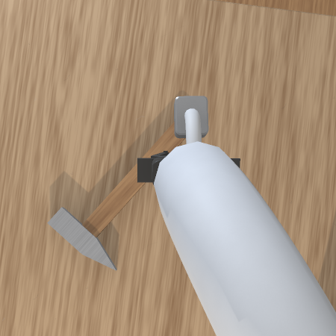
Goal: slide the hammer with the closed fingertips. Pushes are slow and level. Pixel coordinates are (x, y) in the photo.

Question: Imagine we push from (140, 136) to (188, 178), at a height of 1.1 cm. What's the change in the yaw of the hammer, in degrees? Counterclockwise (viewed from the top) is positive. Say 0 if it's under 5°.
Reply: -29
